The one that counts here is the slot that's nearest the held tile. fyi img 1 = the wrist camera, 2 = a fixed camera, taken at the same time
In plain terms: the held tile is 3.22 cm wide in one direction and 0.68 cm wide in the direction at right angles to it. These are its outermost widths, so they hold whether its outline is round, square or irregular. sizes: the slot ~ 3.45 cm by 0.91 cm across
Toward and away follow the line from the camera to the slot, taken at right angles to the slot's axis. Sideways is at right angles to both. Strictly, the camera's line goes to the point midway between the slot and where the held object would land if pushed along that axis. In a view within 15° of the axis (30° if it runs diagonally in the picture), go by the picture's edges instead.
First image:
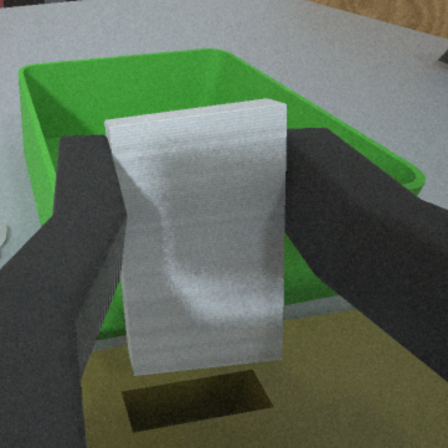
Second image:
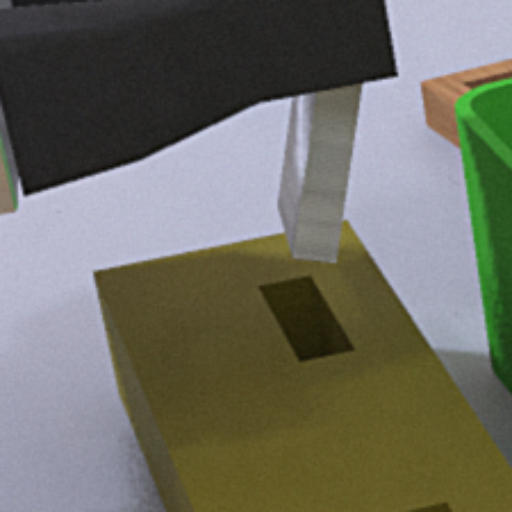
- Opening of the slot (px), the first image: (196, 399)
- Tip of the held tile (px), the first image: (202, 356)
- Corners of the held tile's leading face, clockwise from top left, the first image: (128, 353), (266, 337), (282, 360), (134, 376)
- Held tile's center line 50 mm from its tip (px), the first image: (192, 145)
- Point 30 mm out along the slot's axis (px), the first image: (221, 323)
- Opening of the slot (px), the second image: (305, 317)
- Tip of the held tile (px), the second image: (305, 235)
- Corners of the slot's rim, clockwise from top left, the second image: (257, 286), (310, 275), (355, 350), (299, 362)
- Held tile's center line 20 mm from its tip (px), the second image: (322, 115)
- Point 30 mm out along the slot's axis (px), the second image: (275, 146)
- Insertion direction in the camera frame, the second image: [0.07, 0.86, 0.50]
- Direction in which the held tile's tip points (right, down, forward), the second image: [-0.20, 0.92, 0.33]
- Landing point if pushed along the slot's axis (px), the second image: (319, 314)
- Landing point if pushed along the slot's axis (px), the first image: (192, 389)
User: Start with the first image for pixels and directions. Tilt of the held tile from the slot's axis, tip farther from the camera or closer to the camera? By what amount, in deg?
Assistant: Closer, 11 degrees
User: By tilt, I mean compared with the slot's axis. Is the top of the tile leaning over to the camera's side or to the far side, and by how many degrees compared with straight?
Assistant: To the far side, 11 degrees.
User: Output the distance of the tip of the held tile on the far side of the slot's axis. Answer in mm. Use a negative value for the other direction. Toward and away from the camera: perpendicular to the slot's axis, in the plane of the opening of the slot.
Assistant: +1.8
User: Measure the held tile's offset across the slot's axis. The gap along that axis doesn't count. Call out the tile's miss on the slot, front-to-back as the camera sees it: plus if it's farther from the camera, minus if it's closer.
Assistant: +1.8 mm
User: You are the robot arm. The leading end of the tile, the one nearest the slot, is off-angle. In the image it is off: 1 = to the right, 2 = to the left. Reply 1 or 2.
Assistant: 1
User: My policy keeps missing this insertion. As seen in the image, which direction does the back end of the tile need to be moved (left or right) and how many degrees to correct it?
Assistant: Right, 15 degrees
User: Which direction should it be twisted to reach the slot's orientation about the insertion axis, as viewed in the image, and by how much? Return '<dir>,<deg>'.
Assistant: counterclockwise,7
